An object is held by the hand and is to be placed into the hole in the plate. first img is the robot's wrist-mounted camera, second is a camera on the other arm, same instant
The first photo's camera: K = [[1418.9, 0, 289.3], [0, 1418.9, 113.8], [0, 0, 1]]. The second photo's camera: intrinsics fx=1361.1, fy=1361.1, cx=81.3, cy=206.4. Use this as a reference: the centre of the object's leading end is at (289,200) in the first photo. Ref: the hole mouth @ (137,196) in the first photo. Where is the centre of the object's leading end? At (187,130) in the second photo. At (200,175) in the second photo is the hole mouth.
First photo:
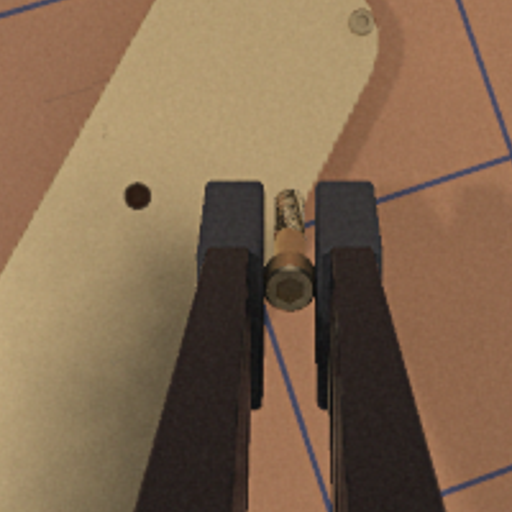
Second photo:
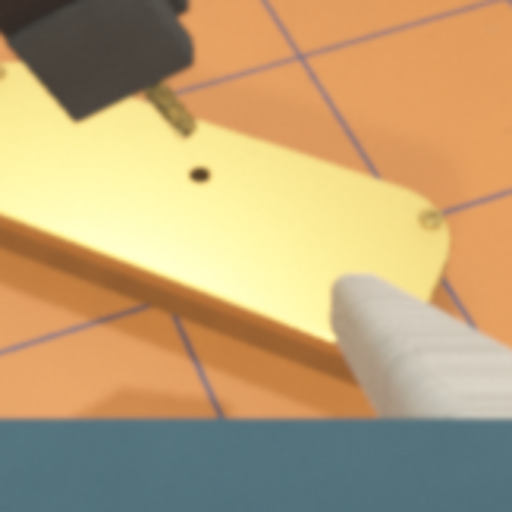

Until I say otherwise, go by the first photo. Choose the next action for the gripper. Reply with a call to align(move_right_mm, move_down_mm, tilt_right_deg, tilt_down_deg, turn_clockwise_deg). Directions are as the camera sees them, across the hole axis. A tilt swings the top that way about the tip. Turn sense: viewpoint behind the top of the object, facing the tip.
align(-19.6, -3.0, 6, -30, 0)
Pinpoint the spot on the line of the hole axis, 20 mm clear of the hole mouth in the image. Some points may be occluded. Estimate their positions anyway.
(139,185)
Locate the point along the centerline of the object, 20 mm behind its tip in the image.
(289,272)
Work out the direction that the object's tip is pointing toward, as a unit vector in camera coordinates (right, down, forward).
[0.00, -0.37, 0.93]
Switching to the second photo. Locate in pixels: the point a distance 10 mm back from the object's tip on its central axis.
(154,88)
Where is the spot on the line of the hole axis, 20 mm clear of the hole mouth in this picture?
(200,99)
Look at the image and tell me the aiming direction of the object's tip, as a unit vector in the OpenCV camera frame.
[0.55, 0.61, 0.57]
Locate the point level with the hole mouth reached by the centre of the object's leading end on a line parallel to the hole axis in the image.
(188,260)
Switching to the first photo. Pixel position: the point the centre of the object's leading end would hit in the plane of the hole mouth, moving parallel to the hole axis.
(263,216)
